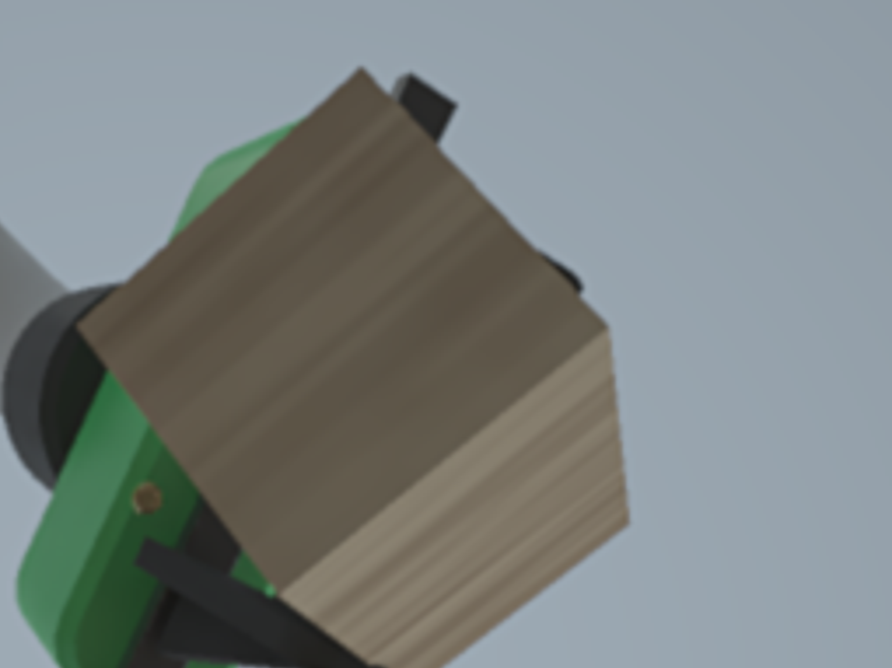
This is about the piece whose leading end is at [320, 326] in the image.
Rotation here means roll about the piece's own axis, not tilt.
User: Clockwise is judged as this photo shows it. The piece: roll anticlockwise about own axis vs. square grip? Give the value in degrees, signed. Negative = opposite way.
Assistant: -25

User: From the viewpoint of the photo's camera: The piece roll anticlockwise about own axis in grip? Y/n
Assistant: no

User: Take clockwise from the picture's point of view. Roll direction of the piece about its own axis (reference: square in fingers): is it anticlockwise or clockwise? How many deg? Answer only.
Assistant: 25° clockwise

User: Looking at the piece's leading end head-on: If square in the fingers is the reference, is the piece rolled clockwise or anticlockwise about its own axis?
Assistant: clockwise
